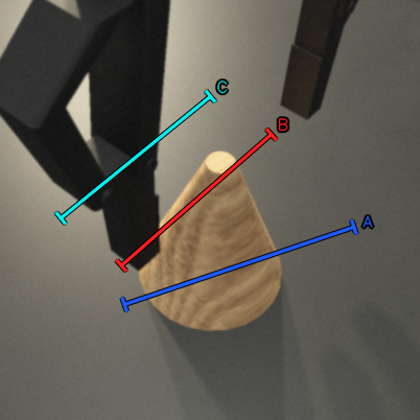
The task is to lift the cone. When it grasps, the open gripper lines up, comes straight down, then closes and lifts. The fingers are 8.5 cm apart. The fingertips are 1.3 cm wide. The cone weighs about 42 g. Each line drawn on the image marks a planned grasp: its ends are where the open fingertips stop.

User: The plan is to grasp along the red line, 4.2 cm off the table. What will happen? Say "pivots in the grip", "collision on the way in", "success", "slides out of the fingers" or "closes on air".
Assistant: success
